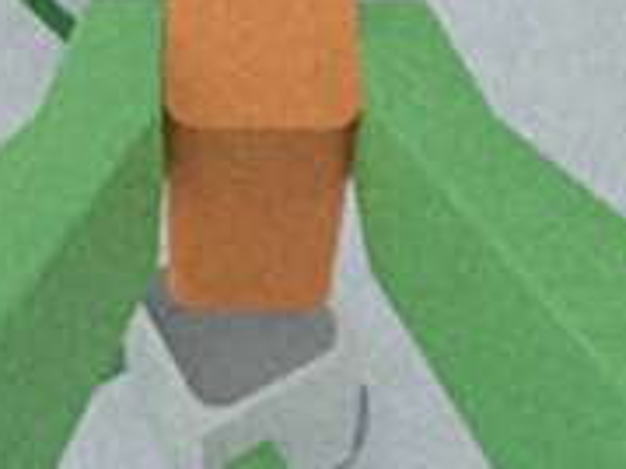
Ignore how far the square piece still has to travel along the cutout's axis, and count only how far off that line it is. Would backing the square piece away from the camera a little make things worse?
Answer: Yes
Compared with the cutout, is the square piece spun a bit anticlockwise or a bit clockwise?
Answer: clockwise
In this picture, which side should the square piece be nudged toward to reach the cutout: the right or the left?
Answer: It should be nudged toward the left.
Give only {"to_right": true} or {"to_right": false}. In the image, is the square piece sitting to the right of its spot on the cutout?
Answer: {"to_right": true}
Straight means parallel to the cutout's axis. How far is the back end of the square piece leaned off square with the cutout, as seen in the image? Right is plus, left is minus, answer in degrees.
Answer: 2°
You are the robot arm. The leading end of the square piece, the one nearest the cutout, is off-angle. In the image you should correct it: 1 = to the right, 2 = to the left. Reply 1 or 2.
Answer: 1
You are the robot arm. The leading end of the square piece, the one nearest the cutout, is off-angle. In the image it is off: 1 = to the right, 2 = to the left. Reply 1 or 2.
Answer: 2
